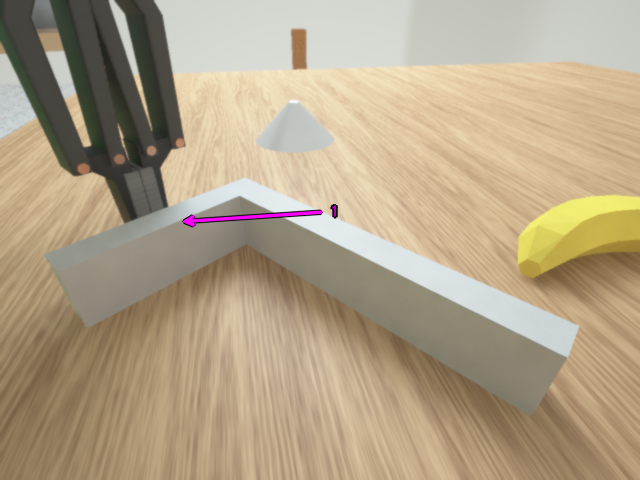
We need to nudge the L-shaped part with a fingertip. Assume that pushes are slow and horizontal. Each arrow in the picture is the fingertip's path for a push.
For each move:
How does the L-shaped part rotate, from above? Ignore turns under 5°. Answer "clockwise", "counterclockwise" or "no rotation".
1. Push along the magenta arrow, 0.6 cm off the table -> counterclockwise
